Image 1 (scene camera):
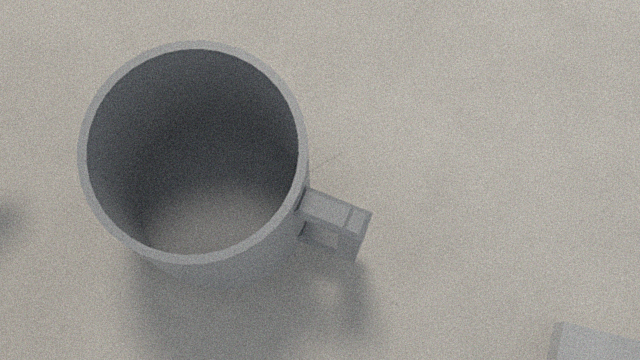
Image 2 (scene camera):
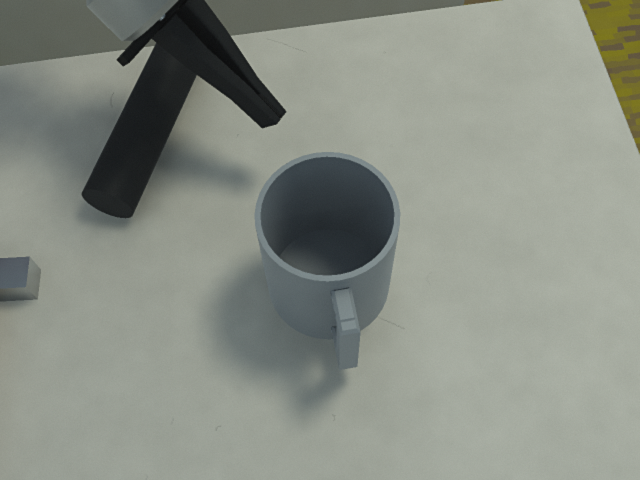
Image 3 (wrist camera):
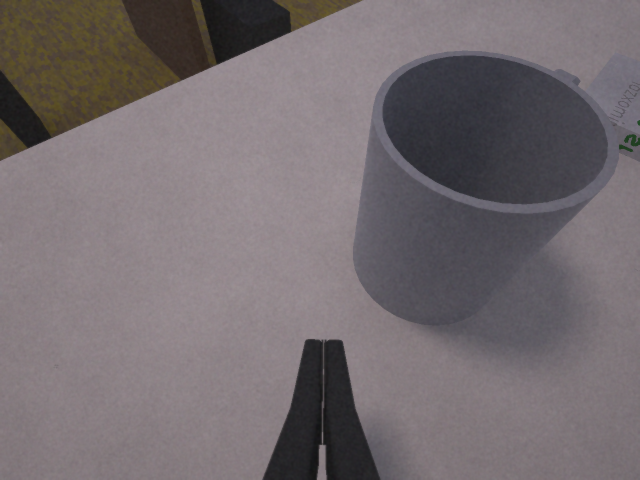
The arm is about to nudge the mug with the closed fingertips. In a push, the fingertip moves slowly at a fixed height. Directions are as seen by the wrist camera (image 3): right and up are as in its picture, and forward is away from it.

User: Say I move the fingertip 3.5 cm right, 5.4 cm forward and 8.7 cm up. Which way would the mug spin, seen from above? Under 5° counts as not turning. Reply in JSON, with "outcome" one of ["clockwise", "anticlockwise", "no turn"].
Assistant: {"outcome": "clockwise"}

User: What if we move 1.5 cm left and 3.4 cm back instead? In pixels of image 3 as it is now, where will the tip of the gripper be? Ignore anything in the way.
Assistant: [263, 415]
